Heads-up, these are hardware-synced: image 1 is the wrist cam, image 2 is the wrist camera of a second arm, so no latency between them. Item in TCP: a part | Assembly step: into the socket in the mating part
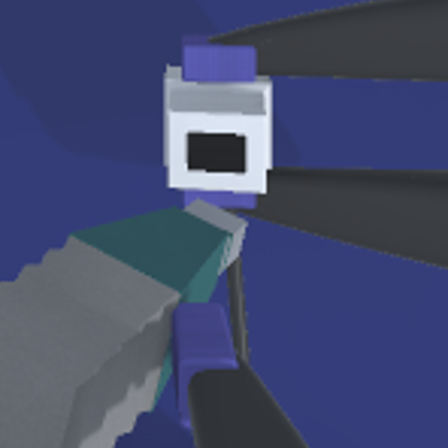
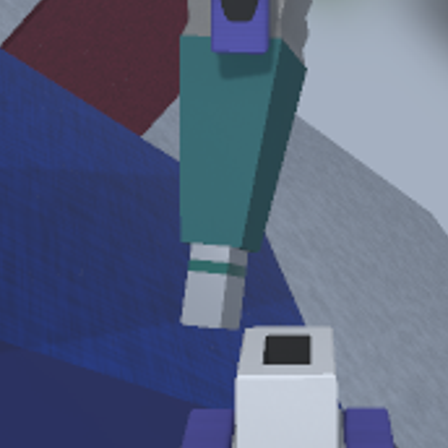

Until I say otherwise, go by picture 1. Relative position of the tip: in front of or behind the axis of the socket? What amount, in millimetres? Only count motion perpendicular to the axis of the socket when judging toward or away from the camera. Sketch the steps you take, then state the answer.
Picture 1: tip at (218, 225), socket at (216, 152)
Picture 2: tip at (210, 326), socket at (287, 349)
Let g be the gap along the axis, d the offset away from picture 1's camera, and s the offset to the right in picture 1
s ≈ 0.8 mm
In picture 1 it looks 13.3 mm out along the axis: 0.37 g + 0.93 d = 13.3
In picture 2 it looks 3.6 mm out along the axis: 0.92 g + 0.02 d - 0.38 s = 3.6
Solving: g = 4.0 mm, d = 12.7 mm
Final answer: 12.7 mm behind
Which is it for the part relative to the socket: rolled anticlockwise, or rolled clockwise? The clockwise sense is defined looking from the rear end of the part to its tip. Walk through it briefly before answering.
Across its tip, its midline runs from (195, 214) to (242, 236)
Matched to the socket, that would run from (194, 220) to (243, 230)
So it's rolled about 14° clockwise
Final answer: clockwise
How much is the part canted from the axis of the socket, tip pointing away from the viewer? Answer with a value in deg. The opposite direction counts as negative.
6
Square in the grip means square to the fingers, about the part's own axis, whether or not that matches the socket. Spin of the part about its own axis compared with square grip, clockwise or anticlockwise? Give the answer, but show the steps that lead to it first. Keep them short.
Across its tip, its midline runs from (195, 214) to (242, 236)
Square in the fingers, that would run from (194, 221) to (243, 229)
So it's rolled about 16° clockwise
Final answer: clockwise
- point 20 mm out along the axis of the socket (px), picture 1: (215, 196)
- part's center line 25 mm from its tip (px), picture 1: (167, 270)
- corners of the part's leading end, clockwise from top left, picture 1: (199, 198), (246, 221), (238, 252), (191, 229)
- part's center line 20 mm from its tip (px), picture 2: (226, 203)
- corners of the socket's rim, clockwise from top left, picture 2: (265, 335), (311, 335), (311, 364), (262, 365)
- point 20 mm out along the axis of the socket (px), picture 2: (286, 228)
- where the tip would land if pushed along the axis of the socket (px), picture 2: (210, 351)
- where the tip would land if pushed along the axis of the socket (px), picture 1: (219, 216)
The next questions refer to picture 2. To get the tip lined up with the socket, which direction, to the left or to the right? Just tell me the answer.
right
